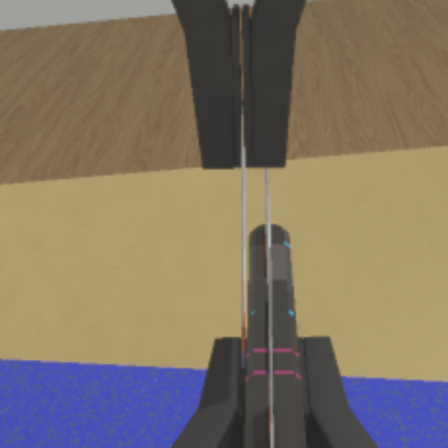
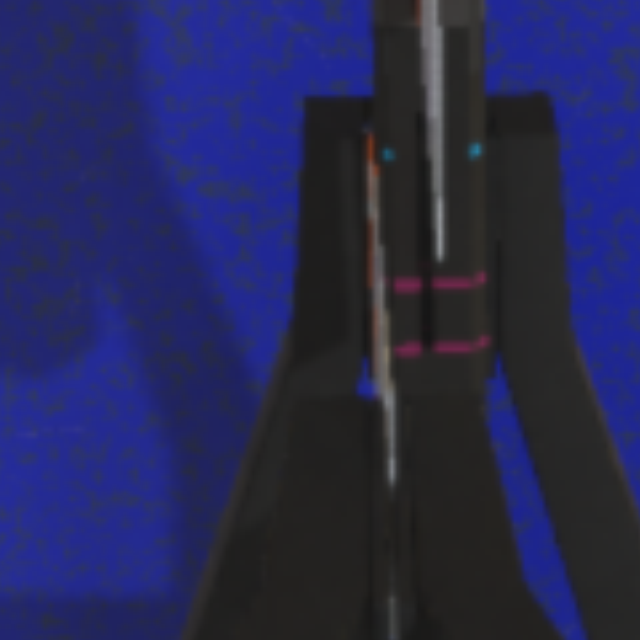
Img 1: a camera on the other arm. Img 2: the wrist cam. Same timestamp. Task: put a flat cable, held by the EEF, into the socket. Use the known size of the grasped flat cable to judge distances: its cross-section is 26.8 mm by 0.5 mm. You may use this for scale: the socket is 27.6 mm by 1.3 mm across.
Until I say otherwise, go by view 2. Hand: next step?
Tilt the flat cable's back end 2 deg to the far side, pivoting on its tip. Move the flat cable 5.5 mm right. Then slide it straight in.

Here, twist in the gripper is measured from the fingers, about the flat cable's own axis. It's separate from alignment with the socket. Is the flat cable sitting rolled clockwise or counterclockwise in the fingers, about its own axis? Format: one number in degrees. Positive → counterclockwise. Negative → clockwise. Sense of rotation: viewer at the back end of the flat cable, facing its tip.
0

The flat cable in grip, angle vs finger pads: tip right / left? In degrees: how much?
left, 1 deg
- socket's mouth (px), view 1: [269, 334]
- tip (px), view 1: [243, 332]
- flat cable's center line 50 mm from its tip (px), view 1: [243, 111]
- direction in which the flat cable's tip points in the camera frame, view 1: [-0.01, 0.92, 0.40]
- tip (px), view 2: [372, 240]
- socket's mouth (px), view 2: [425, 236]
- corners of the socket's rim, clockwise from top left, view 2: [416, 115], [430, 115], [434, 350], [421, 351]
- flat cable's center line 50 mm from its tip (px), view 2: [391, 513]
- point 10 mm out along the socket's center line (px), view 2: [428, 284]
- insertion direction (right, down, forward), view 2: [0.00, -0.40, 0.92]
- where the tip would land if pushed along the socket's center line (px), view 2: [372, 237]
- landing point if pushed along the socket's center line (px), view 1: [243, 335]

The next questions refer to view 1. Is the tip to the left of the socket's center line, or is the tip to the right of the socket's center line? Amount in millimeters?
left, 5.5 mm

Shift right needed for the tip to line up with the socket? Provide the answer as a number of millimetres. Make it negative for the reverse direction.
5.5
